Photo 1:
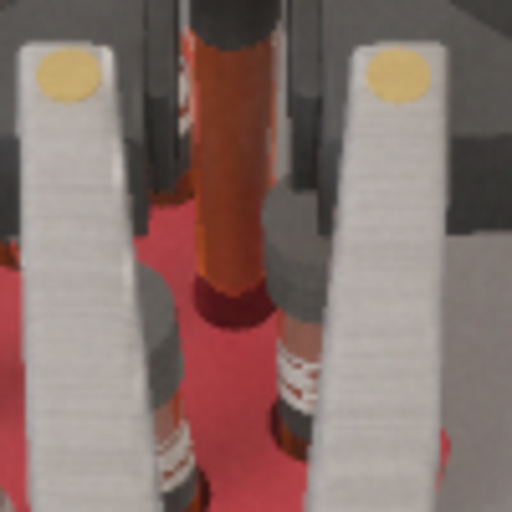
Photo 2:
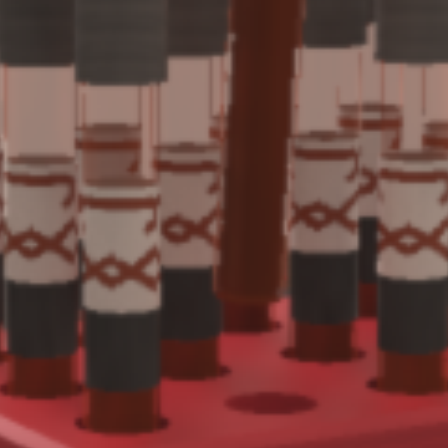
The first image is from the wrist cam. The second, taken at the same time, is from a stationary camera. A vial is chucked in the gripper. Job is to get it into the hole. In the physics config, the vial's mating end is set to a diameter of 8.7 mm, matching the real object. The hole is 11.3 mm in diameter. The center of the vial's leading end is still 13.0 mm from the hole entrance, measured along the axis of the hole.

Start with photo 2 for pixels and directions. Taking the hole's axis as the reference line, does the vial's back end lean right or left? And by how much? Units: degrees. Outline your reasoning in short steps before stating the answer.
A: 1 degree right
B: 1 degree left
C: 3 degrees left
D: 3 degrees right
Tip at [248, 297]
30 mm back along its center line: [263, 47]
If it were straight, that would be at [250, 45]
The difference has a component of 13.9 px right
At about 8.59 px/mm, that's 13.9 / 8.59 = 1.6 mm
Its back end leans asin(1.6 / 30) = 3° that way, so its tip points left
Answer: D
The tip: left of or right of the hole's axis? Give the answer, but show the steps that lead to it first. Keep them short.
Tip at [248, 297], hole at [271, 403]
Gap along the axis ≈ 13.0 mm
Pushed straight in, it lands at [247, 403]
Its miss has a component of 23.1 px left
Scale that way ≈ 8.36 px/mm
Offset = 23.1 / 8.36 = 2.8 mm
Answer: left
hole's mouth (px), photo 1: [236, 291]
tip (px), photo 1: [233, 265]
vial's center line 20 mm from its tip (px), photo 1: [233, 173]
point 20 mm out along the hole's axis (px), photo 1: [229, 216]
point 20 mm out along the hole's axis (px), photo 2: [272, 239]
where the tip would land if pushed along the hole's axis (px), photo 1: [237, 311]
